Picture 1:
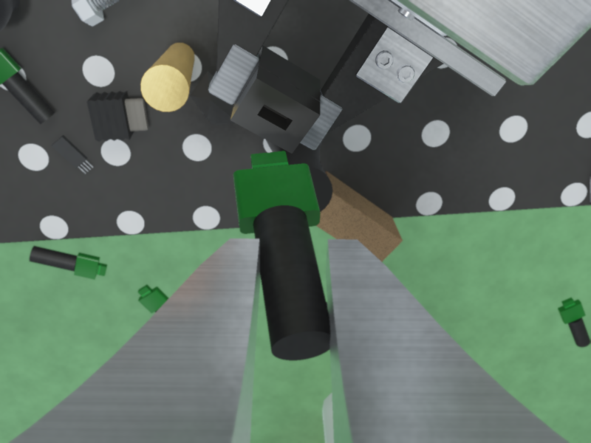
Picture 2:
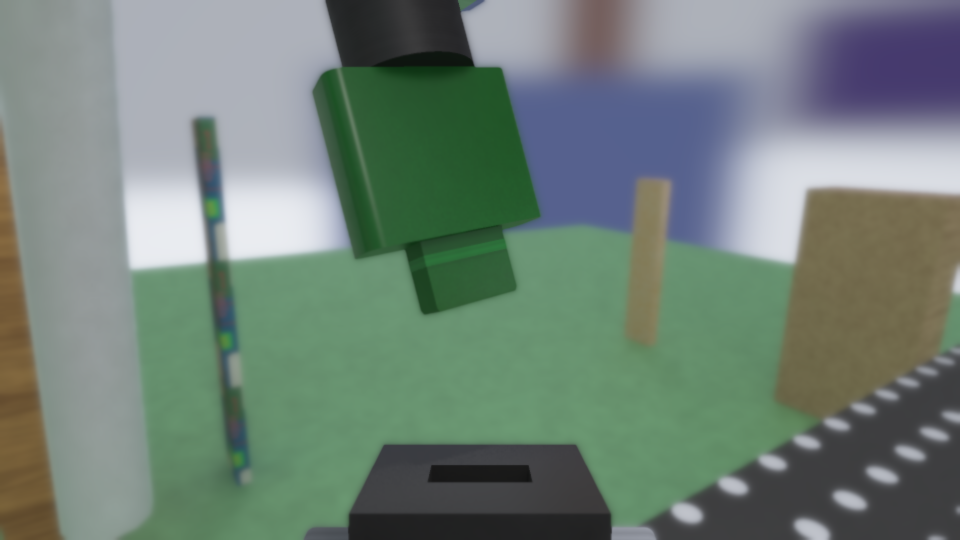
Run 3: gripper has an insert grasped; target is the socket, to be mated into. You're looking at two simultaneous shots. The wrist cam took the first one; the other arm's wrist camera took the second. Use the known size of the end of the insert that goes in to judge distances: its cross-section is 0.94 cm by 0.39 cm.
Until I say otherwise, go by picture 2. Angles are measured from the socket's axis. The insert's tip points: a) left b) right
b
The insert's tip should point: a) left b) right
a
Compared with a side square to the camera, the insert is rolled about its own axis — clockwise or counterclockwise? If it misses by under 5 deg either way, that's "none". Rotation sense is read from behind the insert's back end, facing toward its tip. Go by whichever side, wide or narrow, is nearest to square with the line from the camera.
counterclockwise
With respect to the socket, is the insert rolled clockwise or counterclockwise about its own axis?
counterclockwise
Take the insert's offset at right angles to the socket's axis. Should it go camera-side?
Yes.
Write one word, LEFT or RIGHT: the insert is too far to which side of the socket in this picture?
LEFT
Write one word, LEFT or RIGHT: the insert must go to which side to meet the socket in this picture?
RIGHT
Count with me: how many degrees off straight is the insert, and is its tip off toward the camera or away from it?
3 degrees, toward the camera.
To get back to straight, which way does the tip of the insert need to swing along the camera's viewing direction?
Away from the camera
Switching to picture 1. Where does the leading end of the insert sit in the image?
x=268, y=157
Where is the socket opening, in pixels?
x=275, y=117
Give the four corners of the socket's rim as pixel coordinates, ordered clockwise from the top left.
x=264, y=104, x=292, y=120, x=285, y=130, x=257, y=115
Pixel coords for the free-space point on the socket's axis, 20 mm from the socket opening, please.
x=270, y=155
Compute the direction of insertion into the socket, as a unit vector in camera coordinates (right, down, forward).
[0.03, -0.64, 0.77]
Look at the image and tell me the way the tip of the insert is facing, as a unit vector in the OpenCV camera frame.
[-0.16, -0.76, 0.64]
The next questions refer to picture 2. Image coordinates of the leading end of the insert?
x=470, y=303
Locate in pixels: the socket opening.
x=479, y=473
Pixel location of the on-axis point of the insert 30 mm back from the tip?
x=396, y=18
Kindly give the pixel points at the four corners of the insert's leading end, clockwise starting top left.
x=424, y=315, x=497, y=295, x=516, y=291, x=440, y=312
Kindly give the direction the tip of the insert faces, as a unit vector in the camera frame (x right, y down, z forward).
[0.25, 0.97, -0.02]
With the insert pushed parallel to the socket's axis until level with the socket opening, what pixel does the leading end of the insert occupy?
x=470, y=459
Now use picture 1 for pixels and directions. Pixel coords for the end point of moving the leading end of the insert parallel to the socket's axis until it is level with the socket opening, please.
x=271, y=127
